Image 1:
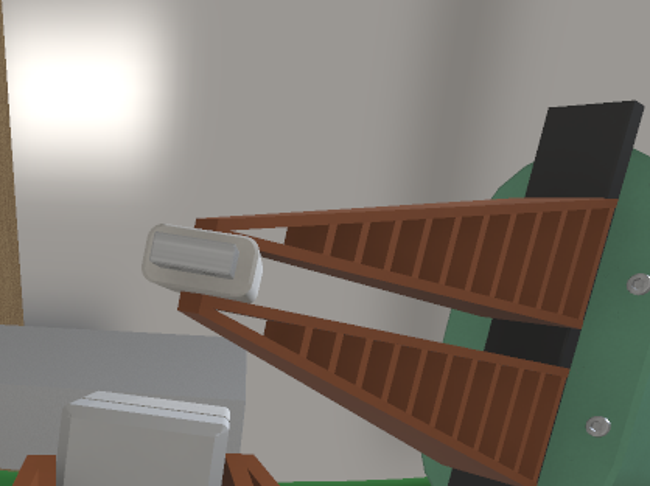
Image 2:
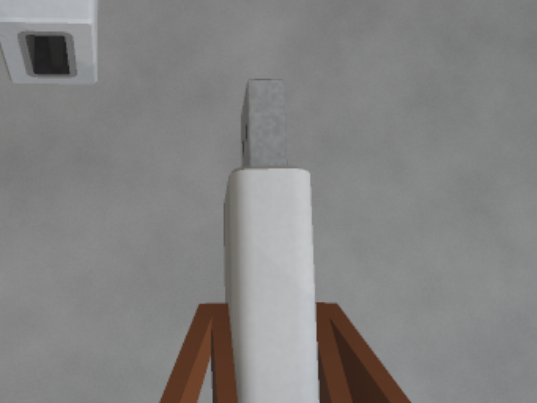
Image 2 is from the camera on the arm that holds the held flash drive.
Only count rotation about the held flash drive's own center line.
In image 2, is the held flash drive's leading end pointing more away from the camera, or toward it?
away
